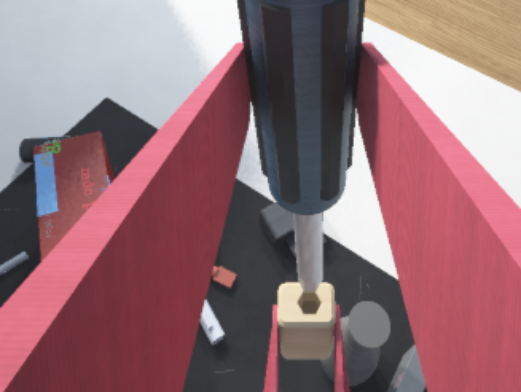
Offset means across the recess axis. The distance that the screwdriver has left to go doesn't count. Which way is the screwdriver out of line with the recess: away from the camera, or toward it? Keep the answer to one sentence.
It is out of line away from the camera.
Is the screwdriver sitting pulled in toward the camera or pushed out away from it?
Pushed out away from the camera, 2 mm.
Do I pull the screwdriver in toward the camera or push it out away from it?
Pull it in toward the camera, 2 mm.
